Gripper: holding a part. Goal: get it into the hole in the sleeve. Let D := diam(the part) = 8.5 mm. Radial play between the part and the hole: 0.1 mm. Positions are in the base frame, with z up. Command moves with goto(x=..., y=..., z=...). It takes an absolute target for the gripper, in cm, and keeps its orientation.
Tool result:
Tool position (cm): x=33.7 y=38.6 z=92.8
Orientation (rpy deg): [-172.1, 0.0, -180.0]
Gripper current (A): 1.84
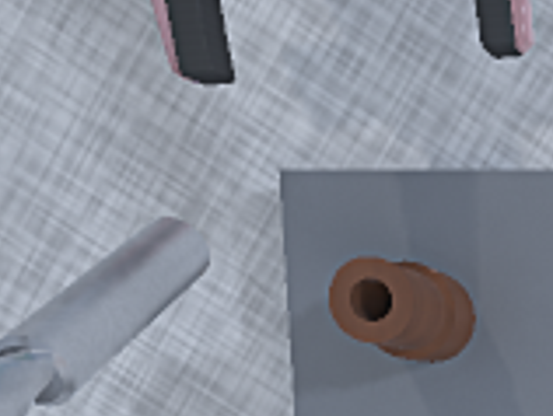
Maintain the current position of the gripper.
goto(x=33.7, y=38.6, z=92.8)
